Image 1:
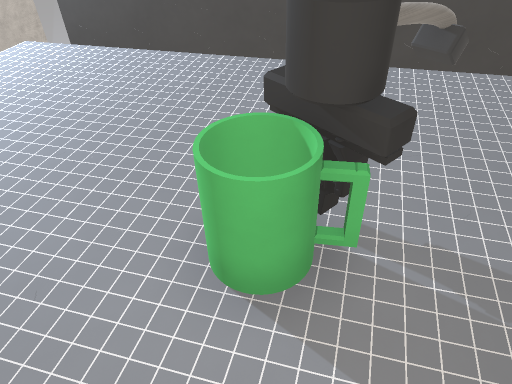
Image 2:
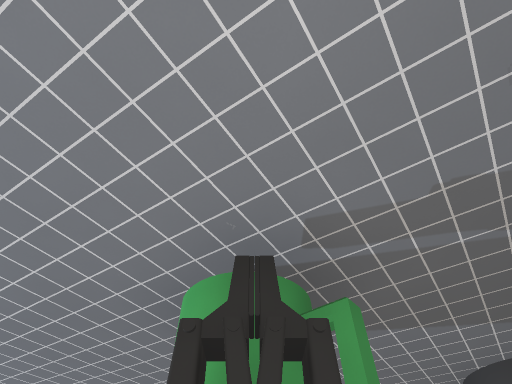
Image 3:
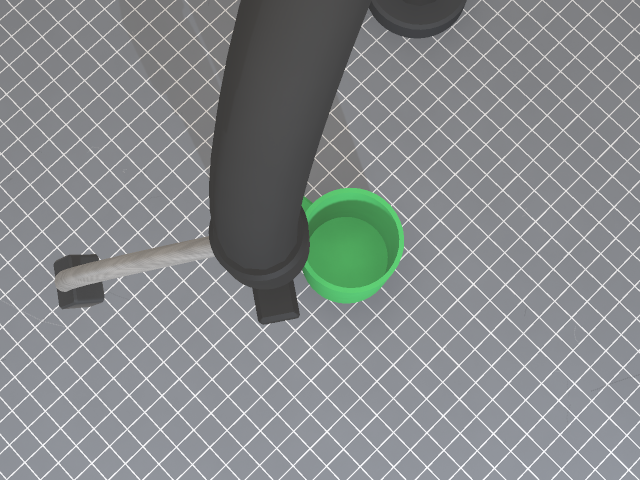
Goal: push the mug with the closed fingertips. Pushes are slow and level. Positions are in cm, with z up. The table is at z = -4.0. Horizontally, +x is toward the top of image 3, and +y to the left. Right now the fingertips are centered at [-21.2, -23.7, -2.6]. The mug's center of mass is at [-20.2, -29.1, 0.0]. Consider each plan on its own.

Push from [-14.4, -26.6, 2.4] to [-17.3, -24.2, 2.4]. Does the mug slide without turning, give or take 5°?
No.

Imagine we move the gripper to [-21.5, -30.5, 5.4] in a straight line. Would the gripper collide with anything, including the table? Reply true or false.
true

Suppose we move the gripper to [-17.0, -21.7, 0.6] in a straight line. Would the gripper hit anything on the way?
No
